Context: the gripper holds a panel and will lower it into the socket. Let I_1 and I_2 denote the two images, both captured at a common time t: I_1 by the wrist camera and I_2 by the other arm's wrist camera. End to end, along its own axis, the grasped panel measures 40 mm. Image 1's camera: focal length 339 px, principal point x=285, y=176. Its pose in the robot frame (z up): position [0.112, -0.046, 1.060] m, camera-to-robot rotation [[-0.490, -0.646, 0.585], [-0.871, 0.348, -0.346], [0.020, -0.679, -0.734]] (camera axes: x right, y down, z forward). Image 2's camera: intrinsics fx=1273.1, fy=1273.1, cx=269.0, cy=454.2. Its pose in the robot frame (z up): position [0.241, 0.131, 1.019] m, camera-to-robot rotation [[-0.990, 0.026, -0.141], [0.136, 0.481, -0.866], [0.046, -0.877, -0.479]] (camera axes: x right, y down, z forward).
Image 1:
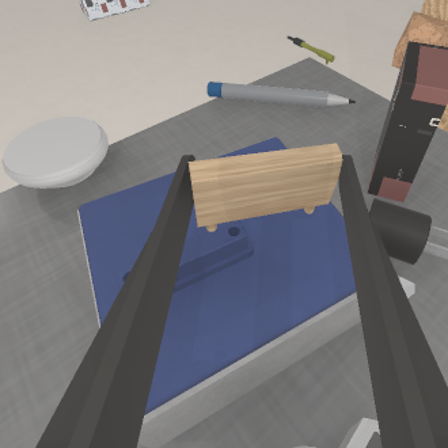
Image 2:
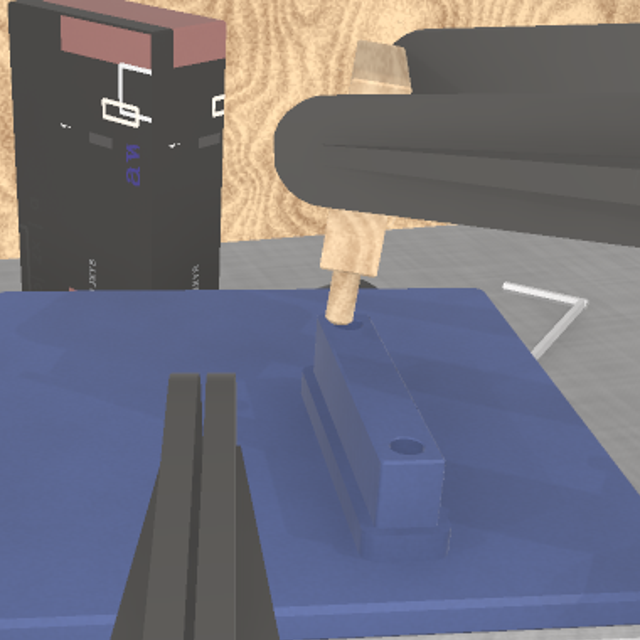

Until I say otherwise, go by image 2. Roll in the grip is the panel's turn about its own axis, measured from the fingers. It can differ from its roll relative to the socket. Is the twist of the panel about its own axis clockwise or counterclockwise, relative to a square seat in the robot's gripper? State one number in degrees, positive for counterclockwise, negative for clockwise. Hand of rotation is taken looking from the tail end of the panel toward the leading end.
16
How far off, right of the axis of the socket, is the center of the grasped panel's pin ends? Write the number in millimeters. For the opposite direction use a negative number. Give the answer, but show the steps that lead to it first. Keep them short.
Leading end at x=342, y=284, socket at x=374, y=378
Gap along the axis ≈ 2.1 mm
Pushed straight in, it lands at x=341, y=295
Its miss has a component of 40.2 px left
Scale that way ≈ 5.85 px/mm
Offset = 40.2 / 5.85 = 6.9 mm
Answer: -6.9
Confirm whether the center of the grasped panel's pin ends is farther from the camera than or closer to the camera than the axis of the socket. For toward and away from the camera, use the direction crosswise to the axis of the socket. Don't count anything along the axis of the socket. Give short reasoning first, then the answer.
Image 2: leading end at x=342, y=284, socket at x=374, y=378
Image 1: leading end at x=262, y=218, socket at x=184, y=252
Let g be the gap along the axis, d the offset away from image 2's camera, and s the offset to the right in image 2
s ≈ -6.9 mm
In image 2 it looks 16.7 mm out along the axis: 0.91 g + 0.42 d + 0.01 s = 16.7
In image 1 it looks 35.8 mm across the axis (right is positive): 0.98 d - 0.21 s = 35.8
Solving: g = 2.2 mm, d = 35.1 mm
Answer: Farther
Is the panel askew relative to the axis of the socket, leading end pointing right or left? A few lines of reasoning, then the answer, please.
Leading end at x=342, y=284
30 mm back along its center line: x=371, y=118
If it were straight, that would be at x=354, y=119
The difference has a component of 16.5 px right
At about 5.81 px/mm, that's 16.5 / 5.81 = 2.8 mm
Its tail end leans asin(2.8 / 30) = 5° that way, so its leading end points left
Answer: Left
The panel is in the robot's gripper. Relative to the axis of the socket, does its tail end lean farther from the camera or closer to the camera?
Farther
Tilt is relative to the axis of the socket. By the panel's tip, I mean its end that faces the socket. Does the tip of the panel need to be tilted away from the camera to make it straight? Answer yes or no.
yes
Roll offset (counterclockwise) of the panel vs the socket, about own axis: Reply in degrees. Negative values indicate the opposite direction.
-13
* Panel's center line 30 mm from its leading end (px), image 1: x=267, y=177
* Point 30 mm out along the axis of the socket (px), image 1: x=167, y=209
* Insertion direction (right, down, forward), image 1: [-0.02, 0.68, 0.73]
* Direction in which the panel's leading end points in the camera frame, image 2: [-0.15, 0.90, 0.41]
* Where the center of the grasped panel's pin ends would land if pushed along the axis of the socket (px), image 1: x=262, y=221
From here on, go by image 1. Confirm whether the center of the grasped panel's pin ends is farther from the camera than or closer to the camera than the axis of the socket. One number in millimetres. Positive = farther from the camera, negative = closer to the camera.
6.8
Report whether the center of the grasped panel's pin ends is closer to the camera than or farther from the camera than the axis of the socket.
Farther
